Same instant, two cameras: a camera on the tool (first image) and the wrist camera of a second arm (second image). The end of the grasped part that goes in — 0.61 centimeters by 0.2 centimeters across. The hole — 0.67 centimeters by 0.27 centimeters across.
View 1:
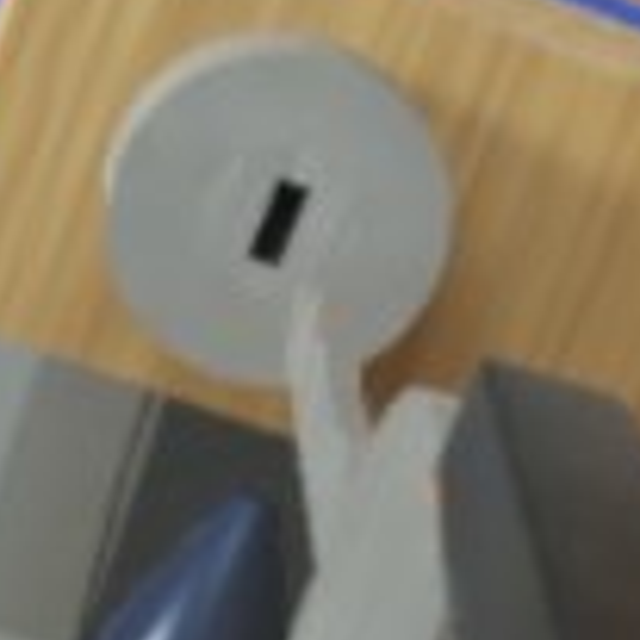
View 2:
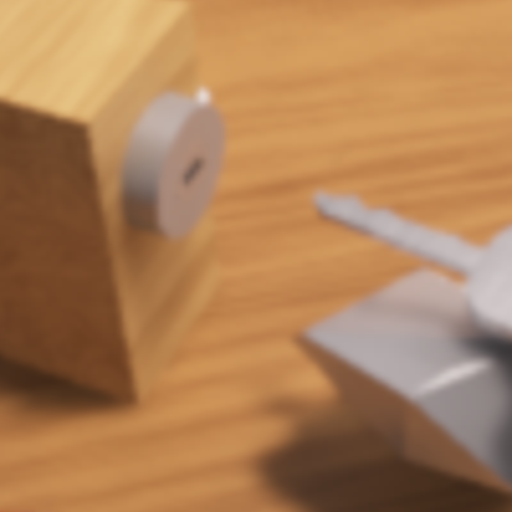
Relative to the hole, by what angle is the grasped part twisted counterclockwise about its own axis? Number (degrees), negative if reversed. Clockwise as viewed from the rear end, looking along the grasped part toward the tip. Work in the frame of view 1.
3
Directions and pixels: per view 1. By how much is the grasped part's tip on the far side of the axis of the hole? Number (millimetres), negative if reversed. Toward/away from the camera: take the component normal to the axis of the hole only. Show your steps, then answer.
View 1: tip at [312, 298], hole at [278, 222]
View 2: tip at [316, 198], hole at [192, 171]
Let g be the gap along the axis, d the offset away from view 1's camera, and s the offset to the right in view 1
s ≈ 0.8 mm
In view 1 it looks 5.4 mm out along the axis: 0.28 g + 0.96 d - 0.01 s = 5.4
In view 2 it looks 23.2 mm out along the axis: 0.91 g - 0.04 d + 0.4 s = 23.2
Solving: g = 25.1 mm, d = -1.7 mm
Answer: -1.7
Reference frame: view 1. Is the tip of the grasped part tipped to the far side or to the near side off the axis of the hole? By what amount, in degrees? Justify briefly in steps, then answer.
If it were straight, the grasped part would be seen about 18° from end-on
It's seen about 23° from end-on
Its rear end leans 23 - 18 = 5° to the far side, so its tip points to the near side
Answer: 5 deg to the near side
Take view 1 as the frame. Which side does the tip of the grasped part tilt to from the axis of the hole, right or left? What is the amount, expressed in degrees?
2 deg right
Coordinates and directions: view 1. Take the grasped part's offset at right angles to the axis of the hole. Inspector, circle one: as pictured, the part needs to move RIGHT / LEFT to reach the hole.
Left
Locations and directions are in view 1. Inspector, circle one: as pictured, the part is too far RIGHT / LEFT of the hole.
Right
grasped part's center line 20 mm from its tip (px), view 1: [337, 431]
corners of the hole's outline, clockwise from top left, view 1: [278, 176], [312, 188], [278, 268], [245, 256]
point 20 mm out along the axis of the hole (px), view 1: [301, 302]
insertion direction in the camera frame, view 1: [-0.02, -0.34, 0.94]
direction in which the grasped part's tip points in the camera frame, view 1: [0.00, -0.42, 0.91]
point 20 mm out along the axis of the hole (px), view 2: [288, 199]
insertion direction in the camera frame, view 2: [-0.93, -0.31, 0.22]
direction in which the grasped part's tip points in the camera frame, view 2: [-0.89, -0.37, 0.26]
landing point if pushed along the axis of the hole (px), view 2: [196, 163]
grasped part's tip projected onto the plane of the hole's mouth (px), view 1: [282, 198]
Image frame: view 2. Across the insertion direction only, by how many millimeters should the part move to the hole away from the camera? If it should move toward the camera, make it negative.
-0.9 mm
